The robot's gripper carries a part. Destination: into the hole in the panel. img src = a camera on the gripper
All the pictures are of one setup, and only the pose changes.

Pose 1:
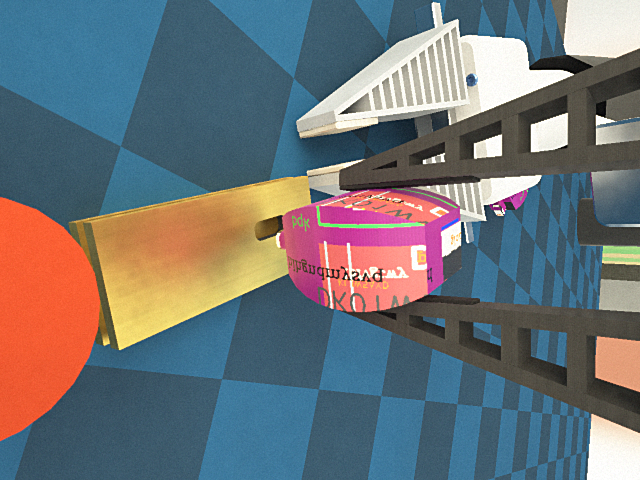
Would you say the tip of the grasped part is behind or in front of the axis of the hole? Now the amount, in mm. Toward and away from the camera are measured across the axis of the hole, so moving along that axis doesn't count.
in front, 1 mm
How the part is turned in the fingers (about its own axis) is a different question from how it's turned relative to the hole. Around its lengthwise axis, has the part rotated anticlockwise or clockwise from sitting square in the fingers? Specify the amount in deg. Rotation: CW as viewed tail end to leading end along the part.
anticlockwise, 15 degrees
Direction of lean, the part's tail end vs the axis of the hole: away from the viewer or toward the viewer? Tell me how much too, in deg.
toward, 1 degree
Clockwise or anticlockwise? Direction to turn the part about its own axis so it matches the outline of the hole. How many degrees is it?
clockwise, 1 degree
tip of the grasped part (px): [291, 235]
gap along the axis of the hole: 9 mm

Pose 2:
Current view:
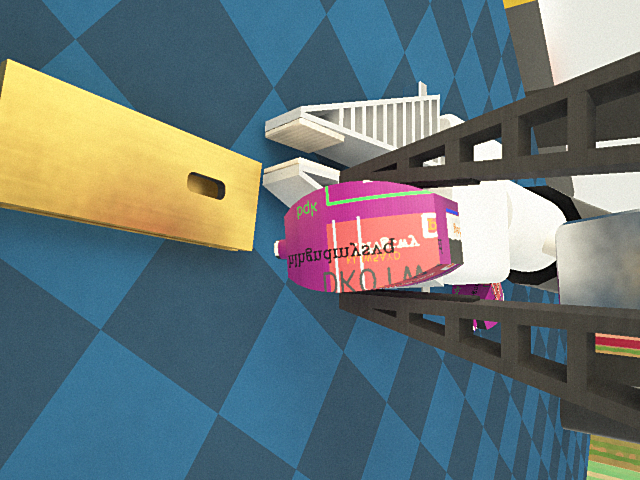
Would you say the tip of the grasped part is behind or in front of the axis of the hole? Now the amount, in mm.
behind, 11 mm
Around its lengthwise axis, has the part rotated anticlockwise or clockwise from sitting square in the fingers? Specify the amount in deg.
clockwise, 2 degrees
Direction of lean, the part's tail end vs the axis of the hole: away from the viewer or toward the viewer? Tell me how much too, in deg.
away, 6 degrees
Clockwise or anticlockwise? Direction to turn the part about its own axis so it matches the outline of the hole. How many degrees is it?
clockwise, 7 degrees
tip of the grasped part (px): [288, 250]
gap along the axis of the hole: 19 mm

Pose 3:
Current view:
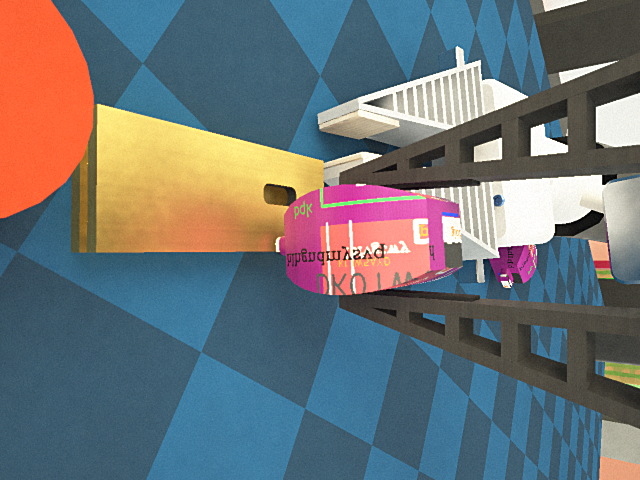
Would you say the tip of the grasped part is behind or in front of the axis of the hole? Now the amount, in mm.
behind, 2 mm
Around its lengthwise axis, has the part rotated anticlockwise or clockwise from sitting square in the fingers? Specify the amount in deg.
0 degrees
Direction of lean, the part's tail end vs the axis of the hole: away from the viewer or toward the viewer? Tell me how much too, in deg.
0 degrees
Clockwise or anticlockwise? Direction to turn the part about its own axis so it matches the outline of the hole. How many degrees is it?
clockwise, 1 degree
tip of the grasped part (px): [290, 245]
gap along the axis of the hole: 1 mm

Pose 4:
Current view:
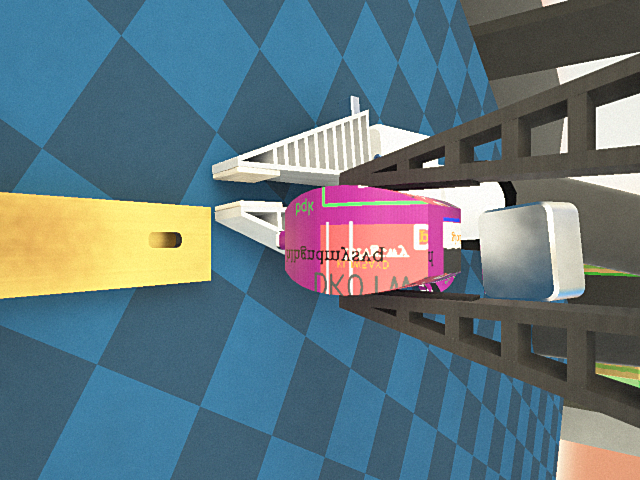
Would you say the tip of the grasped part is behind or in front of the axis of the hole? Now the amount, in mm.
0 mm
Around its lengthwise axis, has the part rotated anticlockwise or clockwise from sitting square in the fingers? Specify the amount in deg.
0 degrees
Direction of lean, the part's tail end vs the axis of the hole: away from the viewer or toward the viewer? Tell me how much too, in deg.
0 degrees
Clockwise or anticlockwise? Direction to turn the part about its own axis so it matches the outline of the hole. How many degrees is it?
0 degrees
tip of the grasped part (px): [290, 240]
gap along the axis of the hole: 56 mm

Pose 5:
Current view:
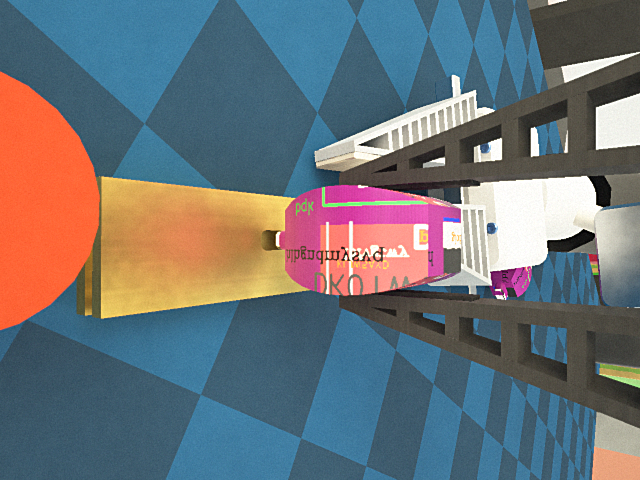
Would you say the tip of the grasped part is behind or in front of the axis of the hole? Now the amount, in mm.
0 mm
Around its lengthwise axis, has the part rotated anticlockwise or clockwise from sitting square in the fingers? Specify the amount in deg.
0 degrees
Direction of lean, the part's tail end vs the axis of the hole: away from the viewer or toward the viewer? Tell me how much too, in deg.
0 degrees
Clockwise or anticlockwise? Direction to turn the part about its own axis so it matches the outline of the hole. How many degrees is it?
0 degrees
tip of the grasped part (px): [290, 240]
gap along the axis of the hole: 5 mm

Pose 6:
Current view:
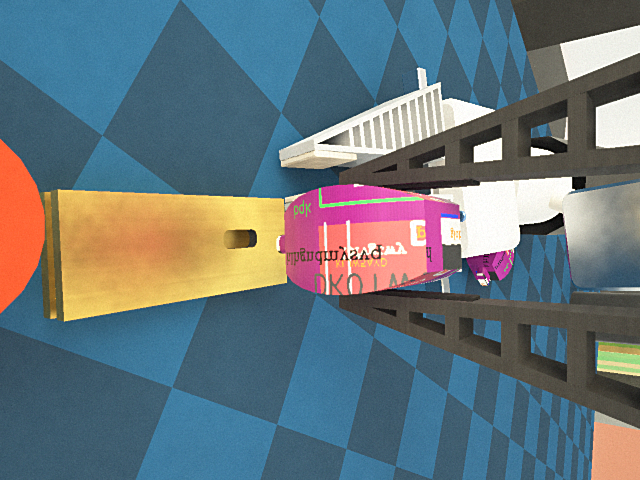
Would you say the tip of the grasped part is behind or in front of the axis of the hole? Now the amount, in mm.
behind, 2 mm
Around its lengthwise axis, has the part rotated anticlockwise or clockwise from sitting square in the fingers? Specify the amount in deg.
0 degrees
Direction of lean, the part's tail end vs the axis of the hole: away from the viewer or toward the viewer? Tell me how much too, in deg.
toward, 1 degree
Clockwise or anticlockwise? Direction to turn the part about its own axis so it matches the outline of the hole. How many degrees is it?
anticlockwise, 2 degrees
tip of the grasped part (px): [291, 244]
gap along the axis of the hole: 18 mm
